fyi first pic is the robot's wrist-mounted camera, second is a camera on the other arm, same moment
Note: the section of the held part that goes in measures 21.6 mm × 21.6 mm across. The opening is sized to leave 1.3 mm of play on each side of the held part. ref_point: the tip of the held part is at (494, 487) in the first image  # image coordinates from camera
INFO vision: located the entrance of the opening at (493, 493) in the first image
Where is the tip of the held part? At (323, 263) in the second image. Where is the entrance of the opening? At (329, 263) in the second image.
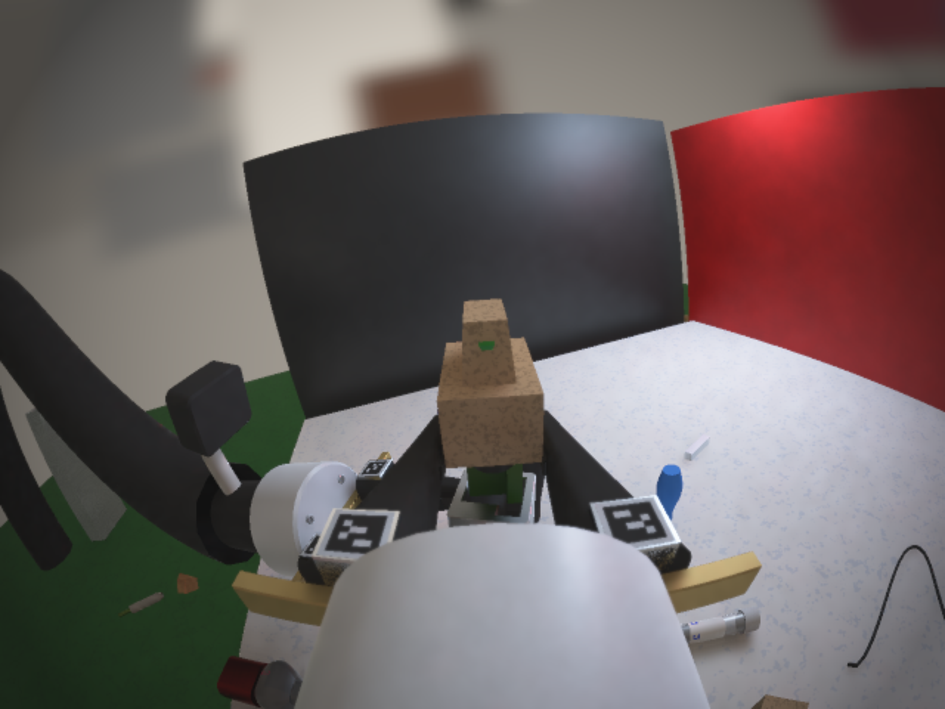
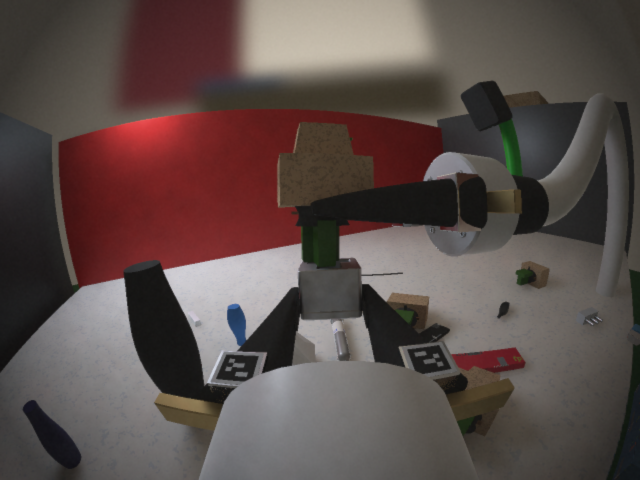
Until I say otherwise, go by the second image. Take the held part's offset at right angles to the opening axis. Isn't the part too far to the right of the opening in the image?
No

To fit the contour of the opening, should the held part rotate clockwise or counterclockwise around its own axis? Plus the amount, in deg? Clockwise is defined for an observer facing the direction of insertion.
clockwise, 13°

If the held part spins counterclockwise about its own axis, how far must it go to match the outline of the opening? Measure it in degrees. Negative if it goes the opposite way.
-13

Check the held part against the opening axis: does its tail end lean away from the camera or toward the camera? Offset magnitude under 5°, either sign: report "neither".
neither

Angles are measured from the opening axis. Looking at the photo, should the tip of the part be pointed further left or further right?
It should be pointed further right.

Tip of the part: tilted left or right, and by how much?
Left by 2°
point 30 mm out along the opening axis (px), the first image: (491, 434)
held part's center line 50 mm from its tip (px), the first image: (488, 384)
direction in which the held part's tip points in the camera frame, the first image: [0.08, 0.90, 0.42]
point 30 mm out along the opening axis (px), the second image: (326, 210)
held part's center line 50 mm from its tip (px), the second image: (322, 173)
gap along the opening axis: 0 mm
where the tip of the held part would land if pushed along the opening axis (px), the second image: (323, 263)
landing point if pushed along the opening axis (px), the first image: (494, 488)

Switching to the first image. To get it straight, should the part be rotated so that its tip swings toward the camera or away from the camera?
Toward the camera
